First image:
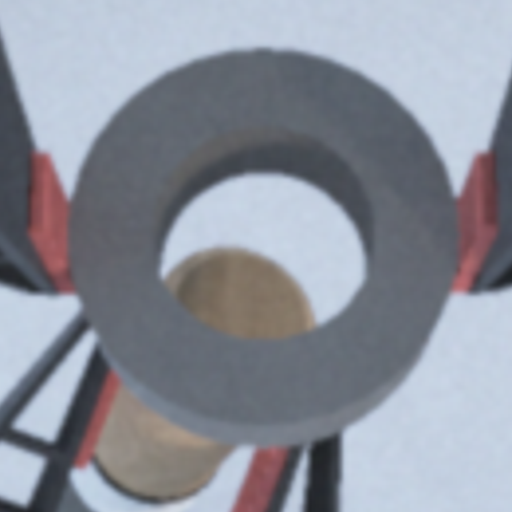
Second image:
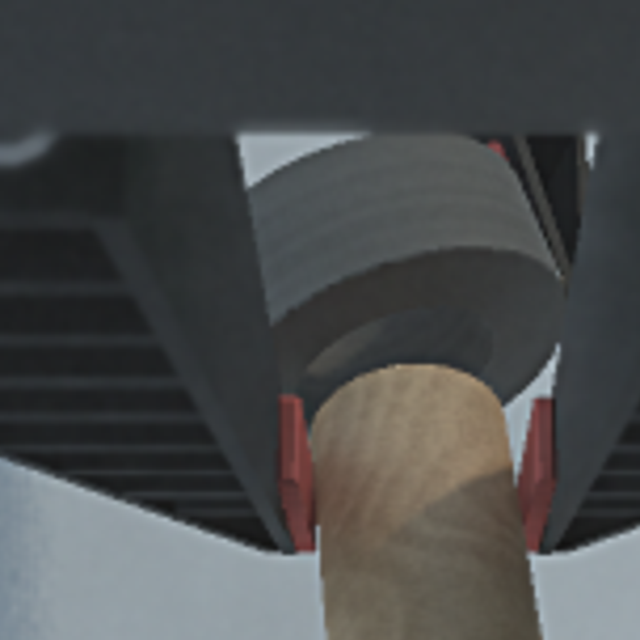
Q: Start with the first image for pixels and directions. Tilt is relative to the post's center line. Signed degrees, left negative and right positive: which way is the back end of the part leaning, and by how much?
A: -16.6°
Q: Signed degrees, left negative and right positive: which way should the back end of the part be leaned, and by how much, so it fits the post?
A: +16.6°
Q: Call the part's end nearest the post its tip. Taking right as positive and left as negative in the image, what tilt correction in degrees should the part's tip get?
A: -16.6°
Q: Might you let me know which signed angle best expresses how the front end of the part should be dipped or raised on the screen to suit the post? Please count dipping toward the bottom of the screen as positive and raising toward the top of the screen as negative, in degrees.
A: +8.6°
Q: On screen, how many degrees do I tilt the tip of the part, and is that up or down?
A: 8.6°, down
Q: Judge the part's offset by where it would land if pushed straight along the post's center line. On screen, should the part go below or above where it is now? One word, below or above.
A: below
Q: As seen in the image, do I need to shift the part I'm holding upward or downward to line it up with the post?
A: downward
